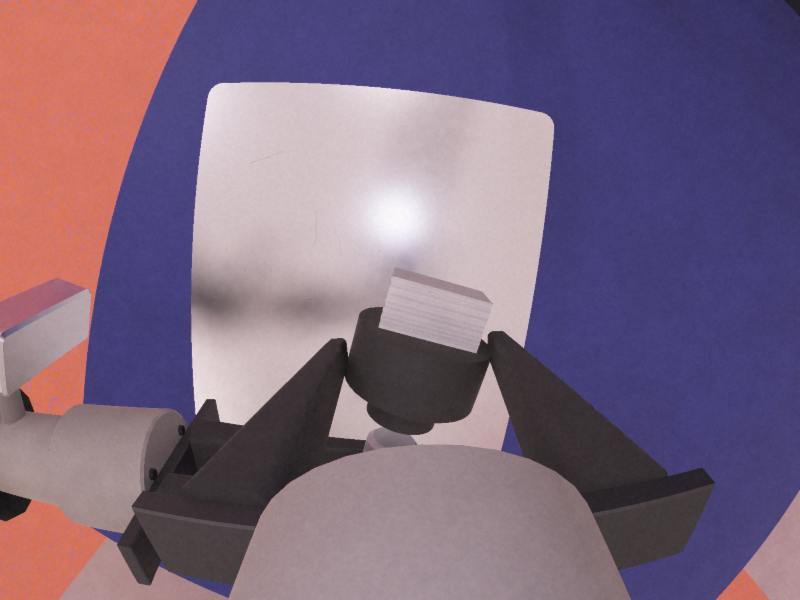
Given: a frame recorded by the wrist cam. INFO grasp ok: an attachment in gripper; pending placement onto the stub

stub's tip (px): (394,438)
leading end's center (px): (400,415)
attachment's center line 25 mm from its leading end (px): (418,357)
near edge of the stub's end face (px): (390,449)
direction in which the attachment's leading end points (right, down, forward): [-0.27, 0.94, 0.22]
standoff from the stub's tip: 9 mm
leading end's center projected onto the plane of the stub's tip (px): (394,435)
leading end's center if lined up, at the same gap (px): (400,418)
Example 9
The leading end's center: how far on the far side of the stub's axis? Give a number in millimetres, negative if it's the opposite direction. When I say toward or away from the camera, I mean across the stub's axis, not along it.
2
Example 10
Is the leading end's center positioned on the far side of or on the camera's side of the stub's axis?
far side
